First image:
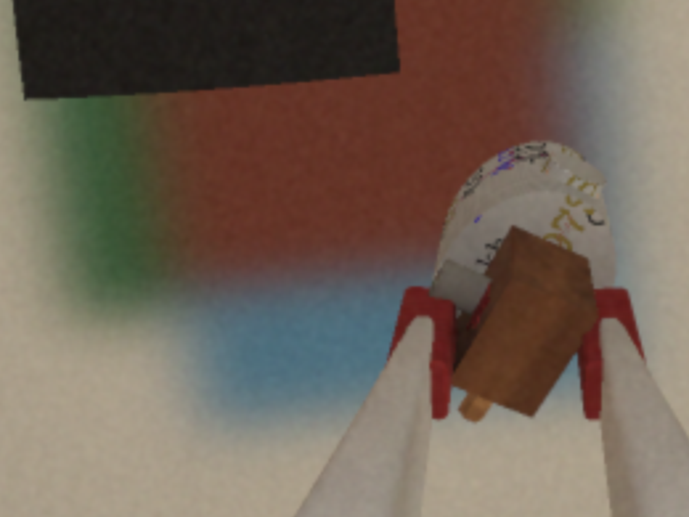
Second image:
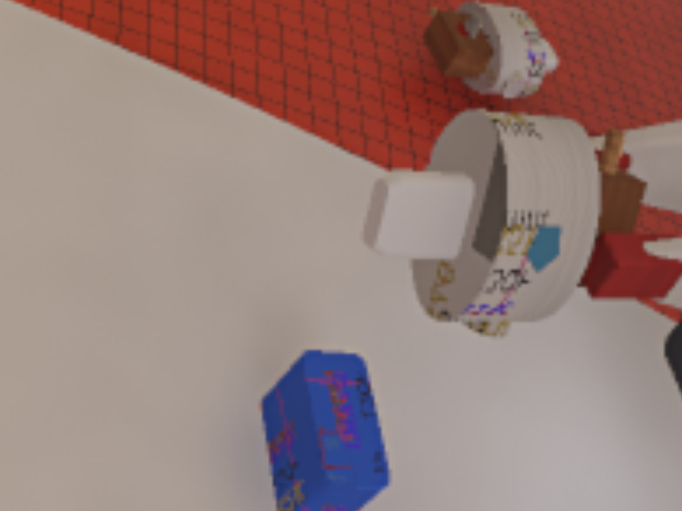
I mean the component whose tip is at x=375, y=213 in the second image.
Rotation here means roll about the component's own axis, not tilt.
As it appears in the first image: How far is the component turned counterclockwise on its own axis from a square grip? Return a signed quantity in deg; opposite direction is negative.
-27
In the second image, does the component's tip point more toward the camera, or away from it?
toward
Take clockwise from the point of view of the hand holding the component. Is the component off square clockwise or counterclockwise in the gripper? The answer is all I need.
clockwise
